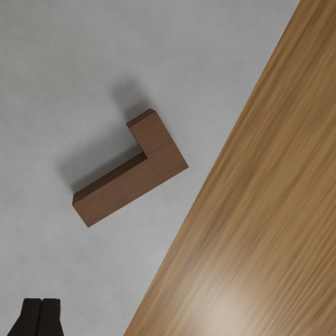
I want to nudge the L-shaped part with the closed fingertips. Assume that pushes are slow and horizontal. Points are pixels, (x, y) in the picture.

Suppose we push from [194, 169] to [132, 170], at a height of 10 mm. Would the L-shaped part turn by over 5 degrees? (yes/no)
yes
